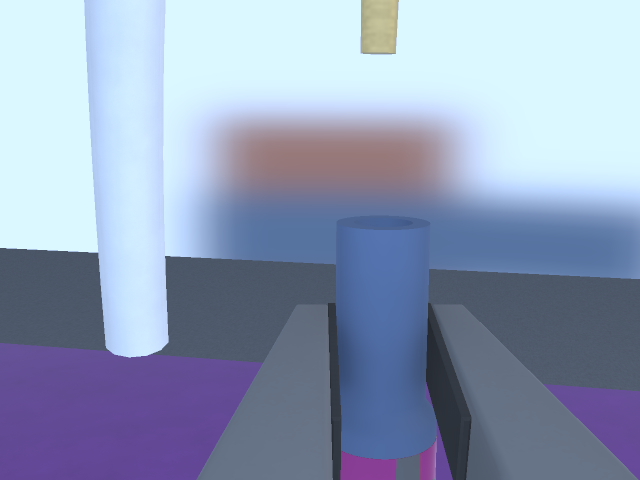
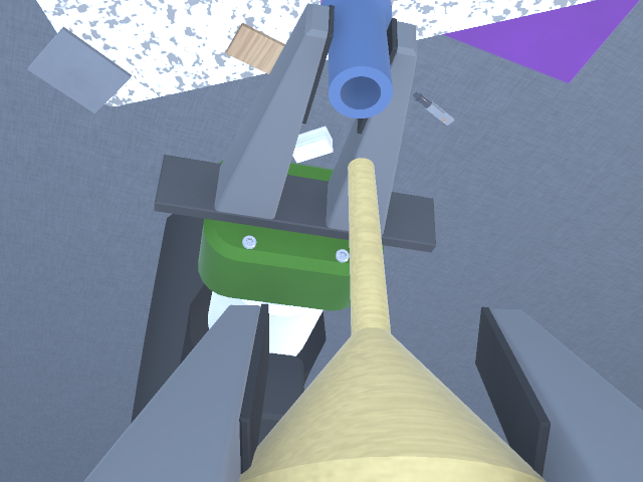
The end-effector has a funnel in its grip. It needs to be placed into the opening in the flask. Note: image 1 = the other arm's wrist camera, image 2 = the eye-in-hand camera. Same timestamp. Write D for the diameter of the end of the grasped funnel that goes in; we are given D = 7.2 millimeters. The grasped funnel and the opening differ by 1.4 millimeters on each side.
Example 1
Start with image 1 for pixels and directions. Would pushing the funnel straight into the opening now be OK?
No. Move the funnel 1.3 mm to the right. Then slide it straight in.
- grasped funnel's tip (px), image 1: [378, 53]
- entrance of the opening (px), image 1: [383, 222]
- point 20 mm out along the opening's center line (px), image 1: [385, 102]
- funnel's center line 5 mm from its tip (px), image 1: [379, 21]
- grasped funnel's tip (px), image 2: [360, 167]
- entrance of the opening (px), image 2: [360, 93]
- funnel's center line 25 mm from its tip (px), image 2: [366, 258]
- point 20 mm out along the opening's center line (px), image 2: [363, 147]
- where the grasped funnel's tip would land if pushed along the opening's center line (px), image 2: [356, 89]
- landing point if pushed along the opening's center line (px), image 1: [375, 221]
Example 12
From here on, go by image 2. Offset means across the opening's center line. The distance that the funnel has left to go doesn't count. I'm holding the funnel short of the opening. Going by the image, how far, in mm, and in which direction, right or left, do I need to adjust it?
0.8 mm, right
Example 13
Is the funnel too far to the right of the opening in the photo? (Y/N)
N
